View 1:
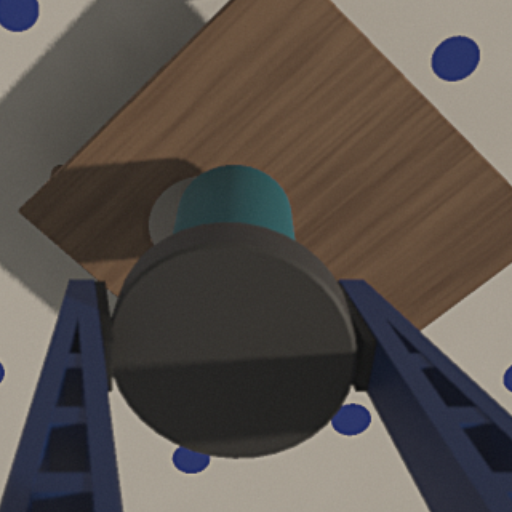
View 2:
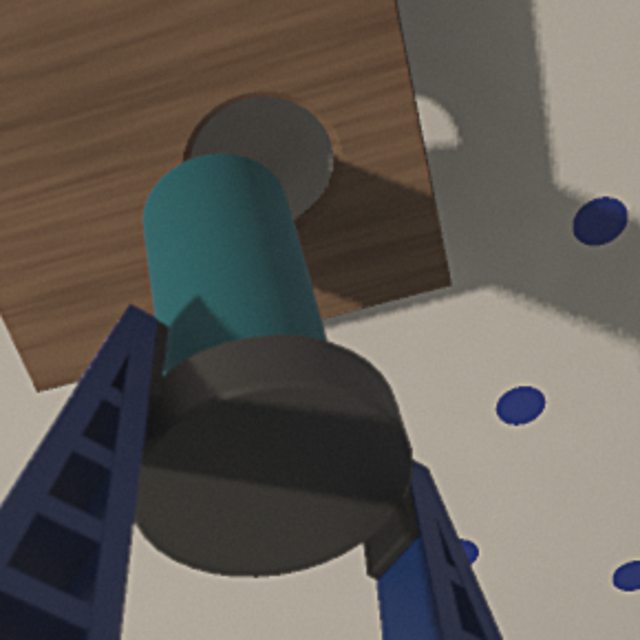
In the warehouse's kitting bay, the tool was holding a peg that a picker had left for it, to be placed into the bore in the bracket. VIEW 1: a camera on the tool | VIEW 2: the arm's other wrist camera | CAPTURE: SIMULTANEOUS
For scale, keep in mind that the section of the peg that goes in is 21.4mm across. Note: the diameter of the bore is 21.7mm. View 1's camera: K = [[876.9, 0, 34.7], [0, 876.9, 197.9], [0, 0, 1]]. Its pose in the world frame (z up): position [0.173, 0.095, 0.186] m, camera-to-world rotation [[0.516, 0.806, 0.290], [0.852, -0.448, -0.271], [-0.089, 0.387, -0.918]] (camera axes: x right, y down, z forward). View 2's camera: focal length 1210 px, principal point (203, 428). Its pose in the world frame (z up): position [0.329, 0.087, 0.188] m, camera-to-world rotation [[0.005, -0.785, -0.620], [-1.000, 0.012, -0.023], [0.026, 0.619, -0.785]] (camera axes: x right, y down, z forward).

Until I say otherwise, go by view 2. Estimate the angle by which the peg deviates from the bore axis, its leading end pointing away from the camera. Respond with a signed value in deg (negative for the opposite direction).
-7
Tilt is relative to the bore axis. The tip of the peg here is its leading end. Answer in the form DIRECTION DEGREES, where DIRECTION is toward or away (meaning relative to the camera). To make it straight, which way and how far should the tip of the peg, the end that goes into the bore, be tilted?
away 7
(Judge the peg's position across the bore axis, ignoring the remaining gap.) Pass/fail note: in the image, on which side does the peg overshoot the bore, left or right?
Left
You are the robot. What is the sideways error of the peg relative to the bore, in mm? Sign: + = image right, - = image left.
-8 mm
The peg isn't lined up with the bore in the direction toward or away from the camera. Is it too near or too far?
Too far
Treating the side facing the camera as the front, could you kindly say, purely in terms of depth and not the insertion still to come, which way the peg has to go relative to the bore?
Toward the front
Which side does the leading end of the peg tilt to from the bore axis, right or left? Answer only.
Left
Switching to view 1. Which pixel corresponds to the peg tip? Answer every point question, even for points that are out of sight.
(233, 215)
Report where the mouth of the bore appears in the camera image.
(202, 227)
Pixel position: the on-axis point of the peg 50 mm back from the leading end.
(228, 339)
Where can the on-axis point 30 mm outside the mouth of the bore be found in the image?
(217, 299)
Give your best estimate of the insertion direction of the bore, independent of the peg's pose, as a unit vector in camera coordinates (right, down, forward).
[0.09, -0.39, 0.92]
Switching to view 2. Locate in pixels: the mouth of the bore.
(262, 168)
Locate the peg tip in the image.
(214, 212)
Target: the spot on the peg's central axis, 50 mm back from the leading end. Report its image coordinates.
(265, 458)
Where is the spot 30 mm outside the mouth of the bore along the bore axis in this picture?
(277, 272)
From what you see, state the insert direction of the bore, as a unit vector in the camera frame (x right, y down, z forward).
[-0.03, -0.62, 0.78]
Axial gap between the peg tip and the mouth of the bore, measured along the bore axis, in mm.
8 mm
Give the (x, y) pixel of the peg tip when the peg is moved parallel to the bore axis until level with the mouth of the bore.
(213, 186)
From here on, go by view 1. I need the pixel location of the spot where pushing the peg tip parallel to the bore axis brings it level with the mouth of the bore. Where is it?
(228, 199)
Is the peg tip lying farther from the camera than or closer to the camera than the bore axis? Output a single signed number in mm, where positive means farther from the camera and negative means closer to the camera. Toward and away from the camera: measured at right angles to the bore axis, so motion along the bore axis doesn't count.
-5
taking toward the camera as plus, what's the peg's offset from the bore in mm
+5 mm
